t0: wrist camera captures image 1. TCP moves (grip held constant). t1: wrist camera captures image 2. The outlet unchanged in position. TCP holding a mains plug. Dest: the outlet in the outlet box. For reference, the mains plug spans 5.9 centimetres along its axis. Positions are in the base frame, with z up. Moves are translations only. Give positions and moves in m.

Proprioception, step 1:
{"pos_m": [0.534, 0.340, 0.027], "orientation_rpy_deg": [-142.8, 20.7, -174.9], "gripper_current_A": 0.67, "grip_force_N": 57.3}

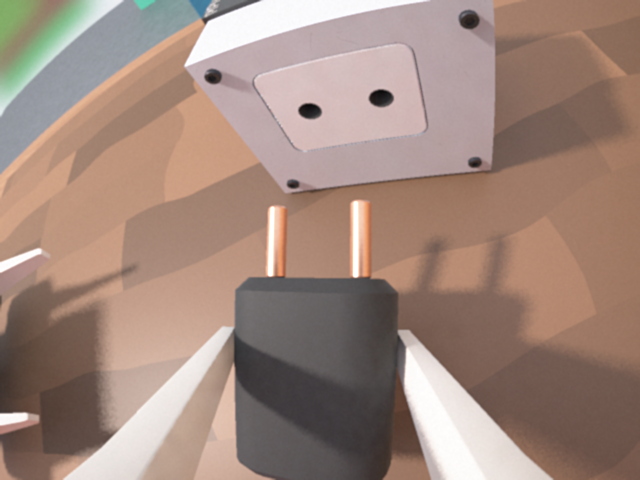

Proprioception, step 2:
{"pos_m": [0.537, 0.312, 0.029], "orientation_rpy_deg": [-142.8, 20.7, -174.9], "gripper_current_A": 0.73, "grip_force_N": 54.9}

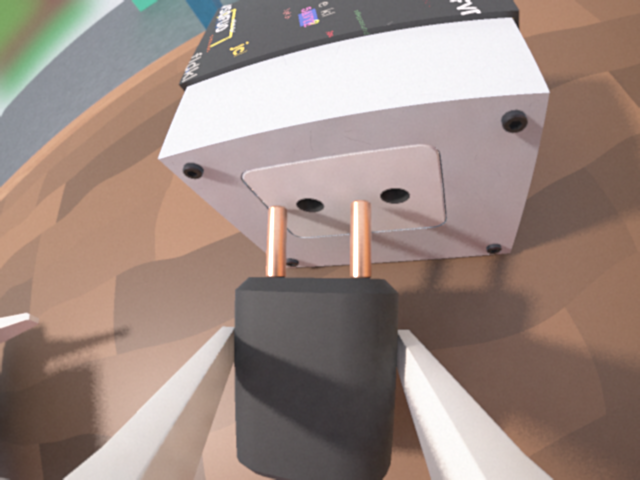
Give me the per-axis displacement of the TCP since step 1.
[0.003, -0.028, 0.002]
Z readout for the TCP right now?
0.029
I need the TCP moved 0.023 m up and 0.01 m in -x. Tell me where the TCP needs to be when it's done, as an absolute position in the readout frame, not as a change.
[0.527, 0.312, 0.052]
